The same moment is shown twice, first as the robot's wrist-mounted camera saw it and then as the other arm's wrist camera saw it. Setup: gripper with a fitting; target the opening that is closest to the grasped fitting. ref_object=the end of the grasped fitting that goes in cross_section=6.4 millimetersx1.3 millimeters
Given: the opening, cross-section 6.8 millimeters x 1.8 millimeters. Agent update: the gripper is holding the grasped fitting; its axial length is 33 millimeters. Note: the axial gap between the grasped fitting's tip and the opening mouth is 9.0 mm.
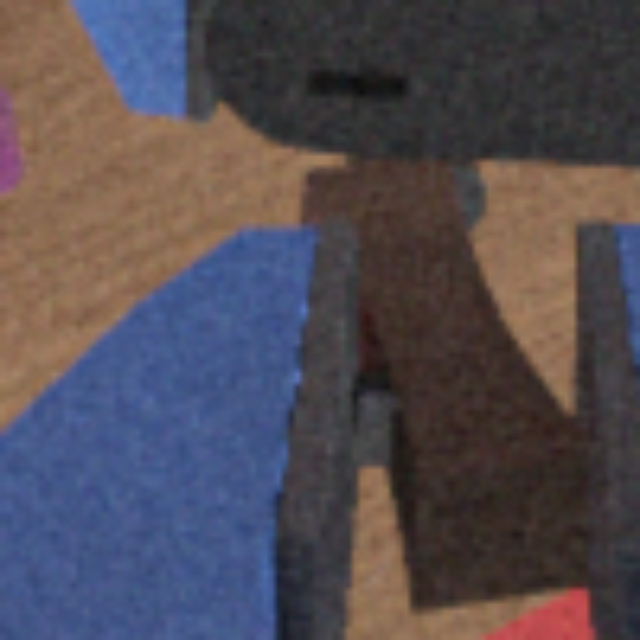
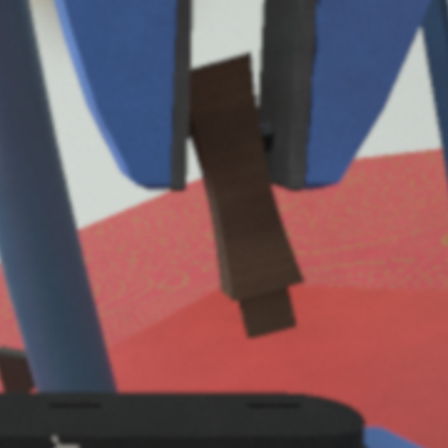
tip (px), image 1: (352, 172)
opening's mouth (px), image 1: (357, 85)
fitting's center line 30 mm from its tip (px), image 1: (488, 491)
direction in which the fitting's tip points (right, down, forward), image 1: [-0.26, -0.35, 0.90]
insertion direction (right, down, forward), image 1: [0.01, -0.33, 0.94]
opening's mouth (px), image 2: (273, 405)
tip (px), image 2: (272, 332)
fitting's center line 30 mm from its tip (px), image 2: (214, 91)
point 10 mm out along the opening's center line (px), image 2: (277, 326)
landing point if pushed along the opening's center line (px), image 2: (268, 401)
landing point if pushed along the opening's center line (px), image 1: (360, 104)
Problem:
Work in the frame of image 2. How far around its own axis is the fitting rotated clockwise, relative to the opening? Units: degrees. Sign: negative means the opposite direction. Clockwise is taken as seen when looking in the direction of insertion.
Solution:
0
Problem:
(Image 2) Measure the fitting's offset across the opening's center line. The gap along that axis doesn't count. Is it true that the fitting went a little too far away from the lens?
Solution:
Yes
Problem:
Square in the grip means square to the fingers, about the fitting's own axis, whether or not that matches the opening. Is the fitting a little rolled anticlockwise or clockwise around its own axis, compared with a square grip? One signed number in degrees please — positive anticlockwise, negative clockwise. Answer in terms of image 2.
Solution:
-3
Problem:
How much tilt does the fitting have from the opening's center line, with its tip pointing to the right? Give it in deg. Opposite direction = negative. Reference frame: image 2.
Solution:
15
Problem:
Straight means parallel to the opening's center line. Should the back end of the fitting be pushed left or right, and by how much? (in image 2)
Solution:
Right, 15°
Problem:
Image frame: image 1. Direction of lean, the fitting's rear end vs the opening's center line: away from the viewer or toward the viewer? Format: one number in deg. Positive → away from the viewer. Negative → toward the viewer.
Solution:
0
